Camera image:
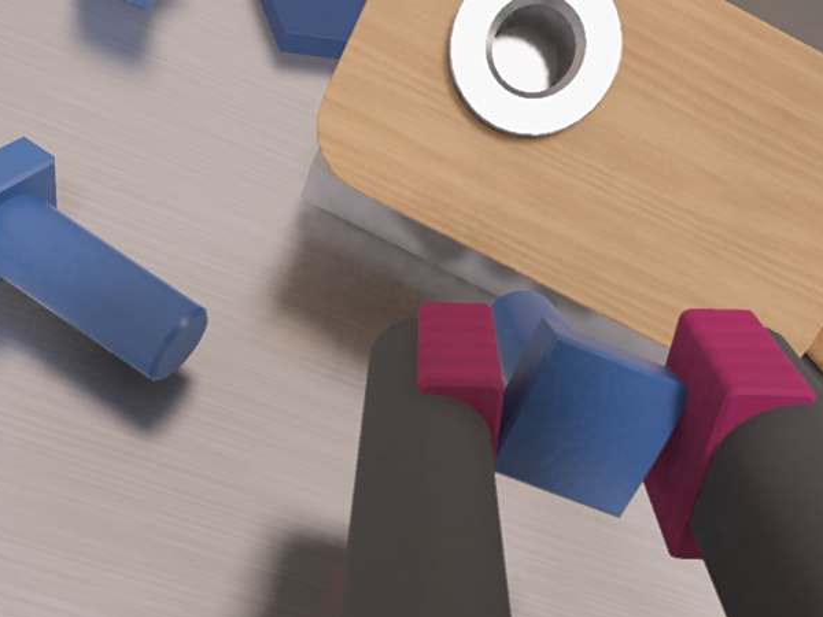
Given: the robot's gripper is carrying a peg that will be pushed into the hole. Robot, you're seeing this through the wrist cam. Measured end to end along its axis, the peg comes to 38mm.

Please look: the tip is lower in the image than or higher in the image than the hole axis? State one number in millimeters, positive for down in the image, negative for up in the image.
44
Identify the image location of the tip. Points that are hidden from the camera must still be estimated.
(519, 326)
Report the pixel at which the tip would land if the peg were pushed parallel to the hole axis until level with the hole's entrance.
(517, 323)
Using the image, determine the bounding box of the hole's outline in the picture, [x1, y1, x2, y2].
[494, 1, 577, 90]
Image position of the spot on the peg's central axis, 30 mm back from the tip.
(571, 402)
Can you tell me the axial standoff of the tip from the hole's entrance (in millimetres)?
2 mm
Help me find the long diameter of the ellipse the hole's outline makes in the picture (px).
89 px
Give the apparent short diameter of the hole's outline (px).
83 px
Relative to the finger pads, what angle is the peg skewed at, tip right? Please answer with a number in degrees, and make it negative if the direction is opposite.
-4
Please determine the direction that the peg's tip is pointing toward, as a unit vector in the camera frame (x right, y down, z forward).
[-0.02, -0.31, 0.95]
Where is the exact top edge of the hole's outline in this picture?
(537, 1)
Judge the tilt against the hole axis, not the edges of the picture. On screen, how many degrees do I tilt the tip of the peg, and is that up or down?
7°, down
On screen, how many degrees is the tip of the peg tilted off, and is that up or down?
7°, up
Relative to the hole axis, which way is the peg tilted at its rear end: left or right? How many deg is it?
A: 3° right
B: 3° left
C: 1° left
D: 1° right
A
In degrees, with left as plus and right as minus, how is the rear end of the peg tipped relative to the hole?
-3°
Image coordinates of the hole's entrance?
(535, 46)
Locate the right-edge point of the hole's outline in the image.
(577, 46)
